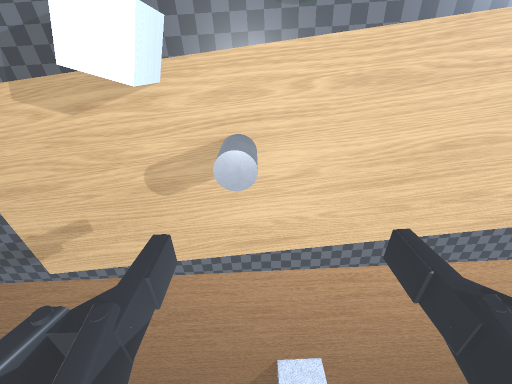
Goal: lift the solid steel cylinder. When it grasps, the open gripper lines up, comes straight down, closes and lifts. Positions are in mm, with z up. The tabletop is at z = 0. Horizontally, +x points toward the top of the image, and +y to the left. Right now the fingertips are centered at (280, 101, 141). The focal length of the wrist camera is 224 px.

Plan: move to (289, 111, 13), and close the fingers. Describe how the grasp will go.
It slips out as the fingers close.
